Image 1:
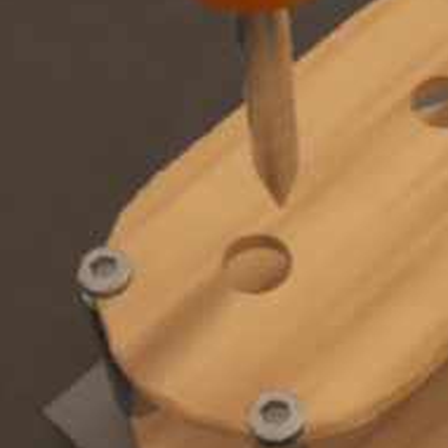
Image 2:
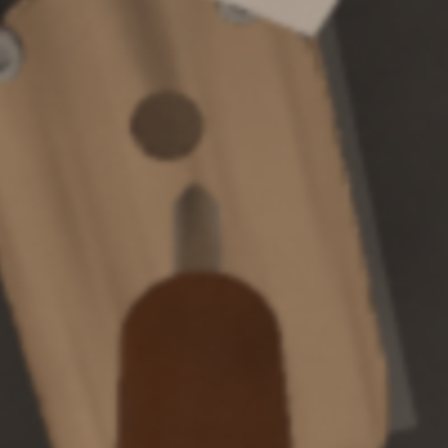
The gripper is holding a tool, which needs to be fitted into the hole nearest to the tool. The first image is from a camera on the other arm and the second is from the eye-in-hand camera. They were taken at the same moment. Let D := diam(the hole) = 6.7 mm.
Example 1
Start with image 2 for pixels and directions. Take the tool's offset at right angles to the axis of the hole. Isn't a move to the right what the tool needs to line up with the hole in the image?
No
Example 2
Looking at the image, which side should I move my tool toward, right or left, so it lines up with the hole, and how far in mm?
Left, 2 mm
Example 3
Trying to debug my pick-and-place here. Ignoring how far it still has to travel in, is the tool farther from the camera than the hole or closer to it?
Farther
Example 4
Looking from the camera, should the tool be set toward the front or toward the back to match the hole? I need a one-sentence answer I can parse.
It should be set toward the front.
